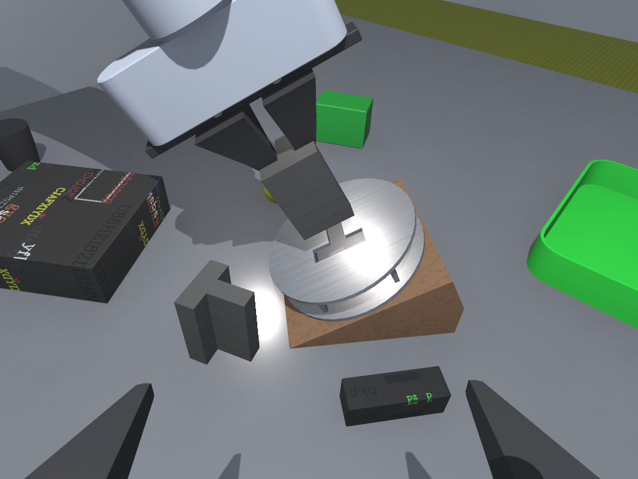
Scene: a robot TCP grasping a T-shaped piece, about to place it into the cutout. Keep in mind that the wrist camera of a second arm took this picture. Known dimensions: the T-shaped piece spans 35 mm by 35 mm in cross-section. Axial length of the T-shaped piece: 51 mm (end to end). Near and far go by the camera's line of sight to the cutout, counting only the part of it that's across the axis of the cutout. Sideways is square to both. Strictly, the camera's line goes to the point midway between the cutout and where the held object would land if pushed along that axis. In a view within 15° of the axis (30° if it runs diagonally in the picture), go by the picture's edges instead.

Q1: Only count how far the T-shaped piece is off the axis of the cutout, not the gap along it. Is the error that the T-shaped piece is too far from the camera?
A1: Yes

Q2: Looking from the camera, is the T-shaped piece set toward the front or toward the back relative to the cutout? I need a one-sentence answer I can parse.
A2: It is set toward the back.
